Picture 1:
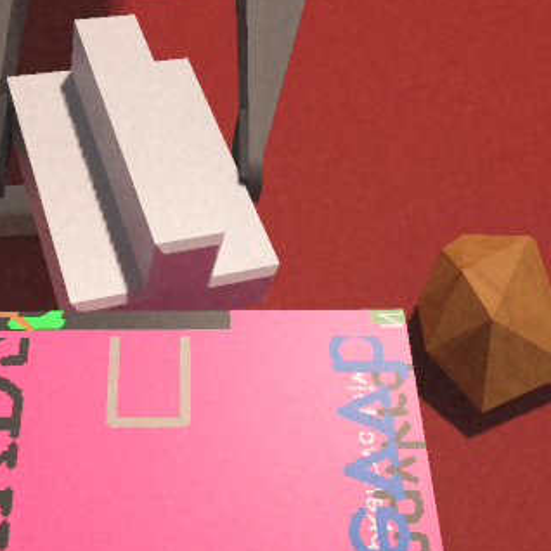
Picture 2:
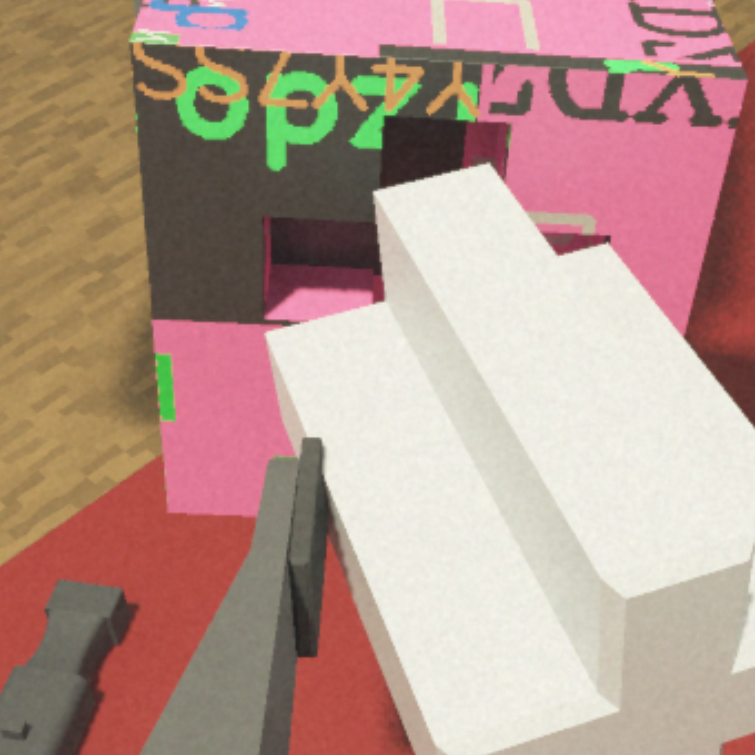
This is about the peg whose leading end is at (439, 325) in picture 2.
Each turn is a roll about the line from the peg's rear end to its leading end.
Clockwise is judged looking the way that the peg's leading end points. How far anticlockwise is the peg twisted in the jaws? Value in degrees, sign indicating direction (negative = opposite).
4

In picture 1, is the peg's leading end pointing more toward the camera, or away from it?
Toward

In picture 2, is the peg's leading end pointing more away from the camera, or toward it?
Away

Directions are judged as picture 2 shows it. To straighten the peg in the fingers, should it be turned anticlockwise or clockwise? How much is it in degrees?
4° clockwise

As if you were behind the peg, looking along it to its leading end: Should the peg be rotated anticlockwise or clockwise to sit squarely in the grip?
Clockwise
